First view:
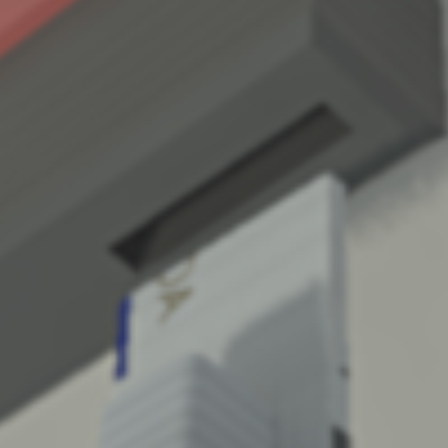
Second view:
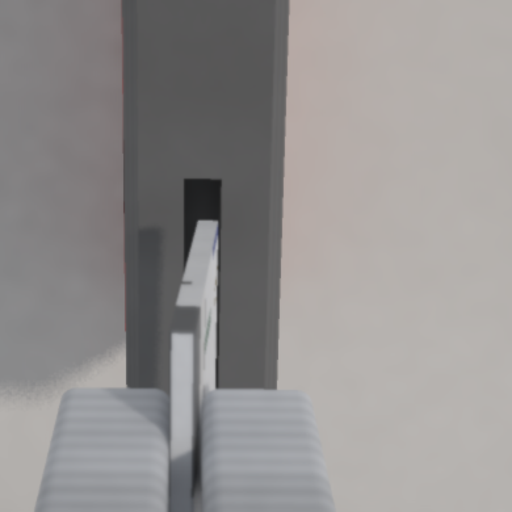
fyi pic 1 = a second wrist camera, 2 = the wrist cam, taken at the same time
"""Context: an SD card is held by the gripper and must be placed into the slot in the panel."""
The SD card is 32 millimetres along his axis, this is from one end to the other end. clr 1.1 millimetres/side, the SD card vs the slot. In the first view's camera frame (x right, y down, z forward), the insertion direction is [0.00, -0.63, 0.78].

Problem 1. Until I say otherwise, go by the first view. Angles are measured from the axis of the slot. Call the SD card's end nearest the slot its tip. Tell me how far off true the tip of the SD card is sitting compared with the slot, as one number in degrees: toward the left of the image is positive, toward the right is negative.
1.7°
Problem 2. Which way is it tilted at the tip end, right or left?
left
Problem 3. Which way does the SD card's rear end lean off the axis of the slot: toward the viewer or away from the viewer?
Away
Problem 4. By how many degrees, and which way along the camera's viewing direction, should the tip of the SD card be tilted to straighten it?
4.7° away from the camera
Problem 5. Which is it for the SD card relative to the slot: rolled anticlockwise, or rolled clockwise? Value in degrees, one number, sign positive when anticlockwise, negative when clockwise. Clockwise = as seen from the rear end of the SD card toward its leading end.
-0.2
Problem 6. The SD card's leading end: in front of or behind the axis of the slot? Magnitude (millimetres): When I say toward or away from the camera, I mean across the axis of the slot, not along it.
In front, 1.2 mm
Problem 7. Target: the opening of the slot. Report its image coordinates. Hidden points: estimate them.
(227, 191)
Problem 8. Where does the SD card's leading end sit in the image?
(229, 244)
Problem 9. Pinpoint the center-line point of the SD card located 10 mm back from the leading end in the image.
(226, 333)
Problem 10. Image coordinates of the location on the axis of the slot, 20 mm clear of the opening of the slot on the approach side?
(215, 351)
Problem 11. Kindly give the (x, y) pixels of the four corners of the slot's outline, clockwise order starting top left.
(105, 248), (322, 101), (355, 130), (138, 274)
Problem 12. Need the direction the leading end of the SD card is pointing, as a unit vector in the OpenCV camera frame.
[-0.02, -0.69, 0.72]
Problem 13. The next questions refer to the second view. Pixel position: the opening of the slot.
(201, 287)
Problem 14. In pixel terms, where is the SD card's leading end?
(206, 325)
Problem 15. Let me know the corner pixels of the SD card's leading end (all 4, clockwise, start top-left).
(198, 219), (218, 220), (214, 426), (195, 426)
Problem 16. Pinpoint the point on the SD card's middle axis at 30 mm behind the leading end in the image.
(183, 457)
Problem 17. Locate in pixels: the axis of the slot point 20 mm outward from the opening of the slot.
(203, 362)
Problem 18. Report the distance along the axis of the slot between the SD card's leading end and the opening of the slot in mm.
8.3 mm
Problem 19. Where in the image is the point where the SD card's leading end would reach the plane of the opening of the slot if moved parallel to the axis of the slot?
(205, 297)
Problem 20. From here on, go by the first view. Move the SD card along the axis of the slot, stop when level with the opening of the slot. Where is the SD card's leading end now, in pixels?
(233, 180)
